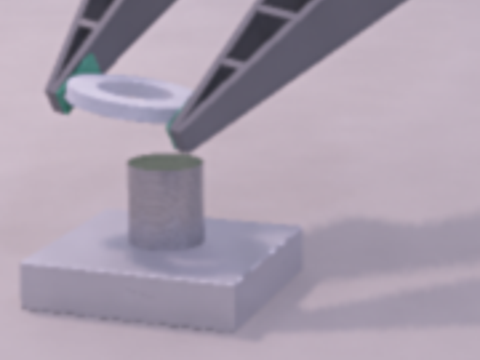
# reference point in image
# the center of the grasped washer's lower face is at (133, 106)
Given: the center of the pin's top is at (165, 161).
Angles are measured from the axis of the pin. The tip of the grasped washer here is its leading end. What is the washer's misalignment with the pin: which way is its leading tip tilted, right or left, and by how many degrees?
Left, 8 degrees
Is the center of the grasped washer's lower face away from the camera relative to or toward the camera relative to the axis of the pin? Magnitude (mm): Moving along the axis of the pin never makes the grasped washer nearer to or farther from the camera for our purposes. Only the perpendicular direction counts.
Hard to tell from this view: probably between 1 mm away and 15 mm away. I'd look again from closer, or from another side.
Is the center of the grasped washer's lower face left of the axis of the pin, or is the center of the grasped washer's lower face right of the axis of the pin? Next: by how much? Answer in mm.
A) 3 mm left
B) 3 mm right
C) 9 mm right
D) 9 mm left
D
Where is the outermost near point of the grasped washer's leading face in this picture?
(132, 121)
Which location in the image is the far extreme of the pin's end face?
(164, 153)
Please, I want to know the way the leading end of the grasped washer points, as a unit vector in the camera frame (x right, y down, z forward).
[-0.13, 0.99, 0.11]
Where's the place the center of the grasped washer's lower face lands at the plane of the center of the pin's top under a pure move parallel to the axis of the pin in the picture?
(134, 158)
